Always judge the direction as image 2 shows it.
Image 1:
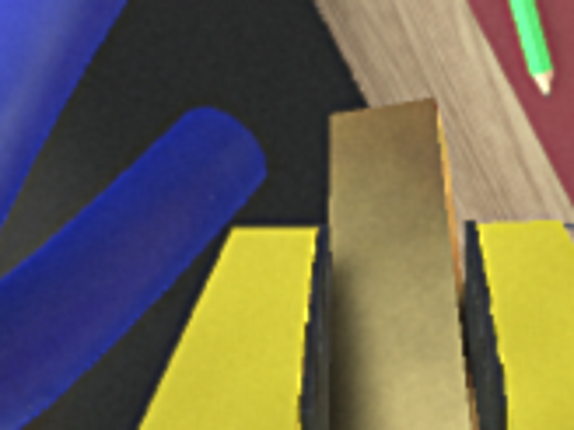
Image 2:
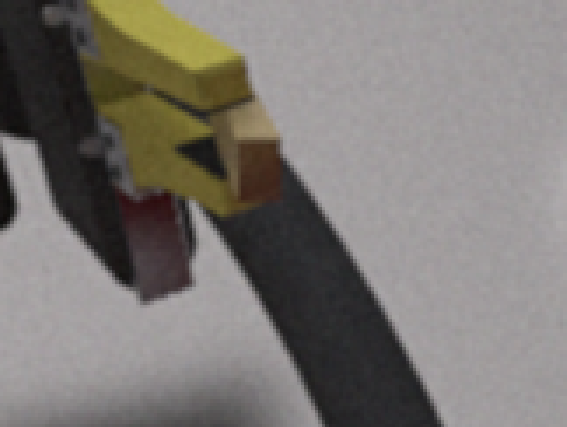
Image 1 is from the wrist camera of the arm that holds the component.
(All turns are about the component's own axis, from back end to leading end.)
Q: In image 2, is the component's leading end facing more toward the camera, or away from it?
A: Toward
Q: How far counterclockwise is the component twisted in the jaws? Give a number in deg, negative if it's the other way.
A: -11
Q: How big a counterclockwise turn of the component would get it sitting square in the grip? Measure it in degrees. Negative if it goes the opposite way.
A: 11
